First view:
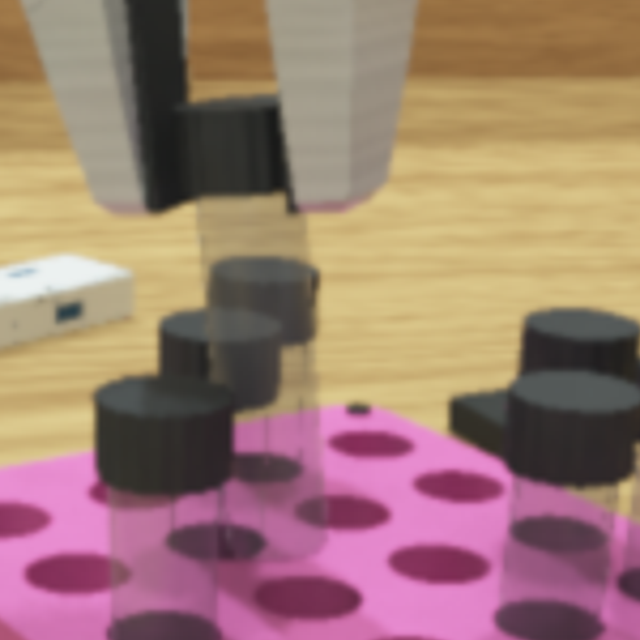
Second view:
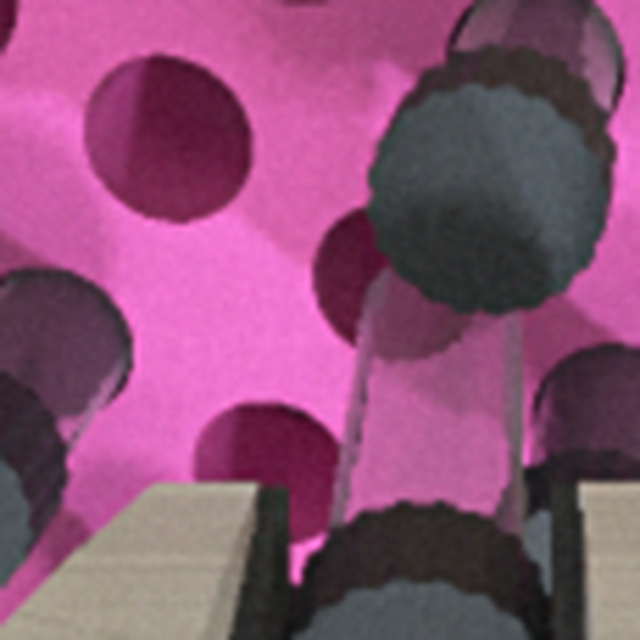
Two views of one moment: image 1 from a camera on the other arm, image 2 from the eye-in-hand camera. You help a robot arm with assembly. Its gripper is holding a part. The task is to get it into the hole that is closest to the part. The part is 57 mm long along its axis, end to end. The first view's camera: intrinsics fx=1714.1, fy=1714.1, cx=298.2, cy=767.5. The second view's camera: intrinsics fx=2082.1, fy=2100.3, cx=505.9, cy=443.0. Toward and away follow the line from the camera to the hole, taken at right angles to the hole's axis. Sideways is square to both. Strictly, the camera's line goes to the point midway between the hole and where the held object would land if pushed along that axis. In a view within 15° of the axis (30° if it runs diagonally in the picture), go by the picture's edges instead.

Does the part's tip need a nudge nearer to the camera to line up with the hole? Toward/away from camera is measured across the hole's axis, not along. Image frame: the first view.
Yes
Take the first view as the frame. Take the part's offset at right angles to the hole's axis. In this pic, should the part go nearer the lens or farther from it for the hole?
Nearer
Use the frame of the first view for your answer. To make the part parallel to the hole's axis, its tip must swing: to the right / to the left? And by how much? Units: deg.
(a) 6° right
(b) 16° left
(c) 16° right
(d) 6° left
d
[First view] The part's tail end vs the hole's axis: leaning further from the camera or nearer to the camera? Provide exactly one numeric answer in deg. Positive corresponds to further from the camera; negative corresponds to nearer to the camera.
3
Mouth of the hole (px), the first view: (308, 597)
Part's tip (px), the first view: (278, 548)
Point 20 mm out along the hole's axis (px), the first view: (314, 457)
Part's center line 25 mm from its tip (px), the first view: (263, 366)
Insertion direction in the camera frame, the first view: [-0.04, 0.87, 0.49]
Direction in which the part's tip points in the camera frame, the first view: [0.07, 0.89, 0.45]
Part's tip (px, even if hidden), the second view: (441, 318)
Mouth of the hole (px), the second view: (395, 283)
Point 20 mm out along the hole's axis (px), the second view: (353, 379)
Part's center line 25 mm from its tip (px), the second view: (432, 455)
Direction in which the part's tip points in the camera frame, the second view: [0.00, -0.46, 0.89]
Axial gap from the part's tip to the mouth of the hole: 6 mm
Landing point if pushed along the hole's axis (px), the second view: (451, 291)
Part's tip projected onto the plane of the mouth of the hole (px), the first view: (276, 588)
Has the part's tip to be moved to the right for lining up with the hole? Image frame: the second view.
No
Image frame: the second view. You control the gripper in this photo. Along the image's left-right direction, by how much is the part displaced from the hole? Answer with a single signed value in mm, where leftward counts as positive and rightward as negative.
-5 mm
